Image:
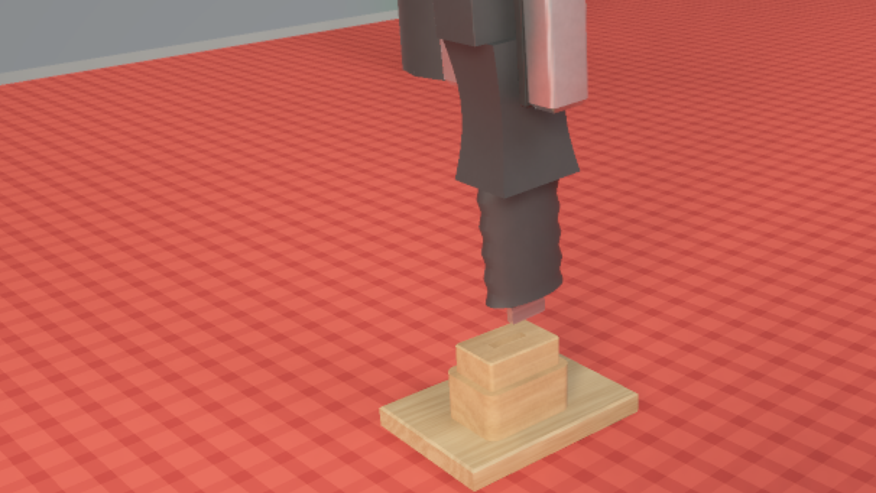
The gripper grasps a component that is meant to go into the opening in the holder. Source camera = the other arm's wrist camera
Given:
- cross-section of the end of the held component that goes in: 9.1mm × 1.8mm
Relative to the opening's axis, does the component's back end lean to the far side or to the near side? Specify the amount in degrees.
Near side, 2 degrees
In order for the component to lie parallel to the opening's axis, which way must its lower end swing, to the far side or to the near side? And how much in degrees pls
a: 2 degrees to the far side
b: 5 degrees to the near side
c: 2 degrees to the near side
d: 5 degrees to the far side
c
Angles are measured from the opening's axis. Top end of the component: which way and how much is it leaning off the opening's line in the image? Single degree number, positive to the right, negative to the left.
-2°
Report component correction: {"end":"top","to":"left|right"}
{"end":"top","to":"right"}
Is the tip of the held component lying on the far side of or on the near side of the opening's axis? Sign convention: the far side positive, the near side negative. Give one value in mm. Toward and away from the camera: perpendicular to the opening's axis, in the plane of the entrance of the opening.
-12
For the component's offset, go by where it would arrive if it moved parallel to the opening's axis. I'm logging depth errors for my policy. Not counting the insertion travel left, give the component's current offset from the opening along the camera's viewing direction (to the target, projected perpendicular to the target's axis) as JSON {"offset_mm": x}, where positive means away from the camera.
{"offset_mm": -12}
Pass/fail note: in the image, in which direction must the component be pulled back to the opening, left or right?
Left
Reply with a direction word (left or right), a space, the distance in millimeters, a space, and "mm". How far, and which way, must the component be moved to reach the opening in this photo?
left 4 mm
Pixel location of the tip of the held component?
(526, 316)
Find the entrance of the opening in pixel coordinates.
(507, 340)
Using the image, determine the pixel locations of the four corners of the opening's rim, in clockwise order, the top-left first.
(487, 344), (520, 332), (526, 335), (494, 348)
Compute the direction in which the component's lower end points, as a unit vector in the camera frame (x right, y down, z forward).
[0.06, 0.85, 0.52]
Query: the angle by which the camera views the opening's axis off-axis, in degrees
63 degrees
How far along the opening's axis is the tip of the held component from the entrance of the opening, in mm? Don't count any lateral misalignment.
12 mm
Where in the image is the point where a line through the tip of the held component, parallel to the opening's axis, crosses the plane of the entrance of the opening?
(527, 364)
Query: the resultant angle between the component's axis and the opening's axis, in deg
3 degrees
